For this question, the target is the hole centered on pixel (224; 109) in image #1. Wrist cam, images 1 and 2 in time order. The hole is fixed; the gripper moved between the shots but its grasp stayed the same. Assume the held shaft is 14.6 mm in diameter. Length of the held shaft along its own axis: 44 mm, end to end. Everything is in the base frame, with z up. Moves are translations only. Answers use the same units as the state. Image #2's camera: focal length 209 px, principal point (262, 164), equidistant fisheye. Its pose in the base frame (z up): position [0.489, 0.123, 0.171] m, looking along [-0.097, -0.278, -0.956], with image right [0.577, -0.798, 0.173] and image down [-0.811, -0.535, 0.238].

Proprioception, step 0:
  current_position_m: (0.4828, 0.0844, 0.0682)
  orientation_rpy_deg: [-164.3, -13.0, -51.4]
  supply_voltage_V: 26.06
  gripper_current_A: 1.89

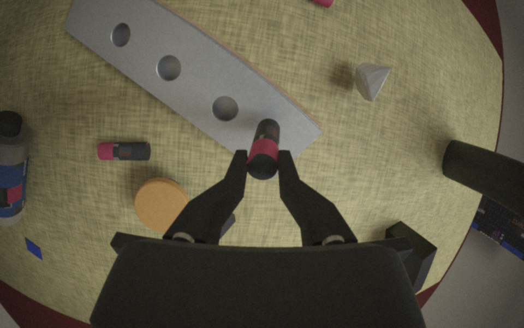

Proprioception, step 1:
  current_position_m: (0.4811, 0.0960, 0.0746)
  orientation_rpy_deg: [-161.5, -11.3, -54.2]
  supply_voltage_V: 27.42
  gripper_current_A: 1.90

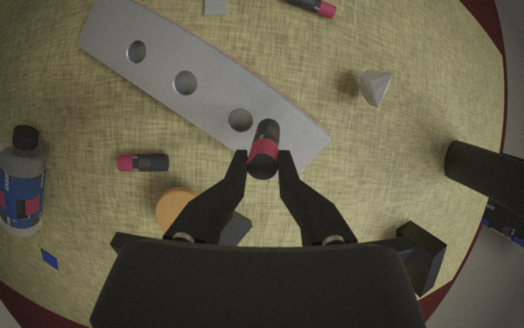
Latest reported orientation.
[-161.5, -11.3, -54.2]
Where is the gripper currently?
(0.4811, 0.0960, 0.0746)
